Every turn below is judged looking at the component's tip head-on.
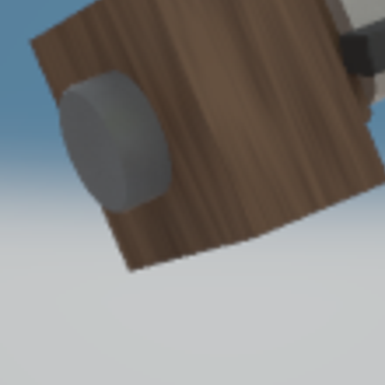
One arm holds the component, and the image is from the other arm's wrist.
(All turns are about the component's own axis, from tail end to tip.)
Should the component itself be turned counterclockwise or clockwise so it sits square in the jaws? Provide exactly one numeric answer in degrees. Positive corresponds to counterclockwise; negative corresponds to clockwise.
-17
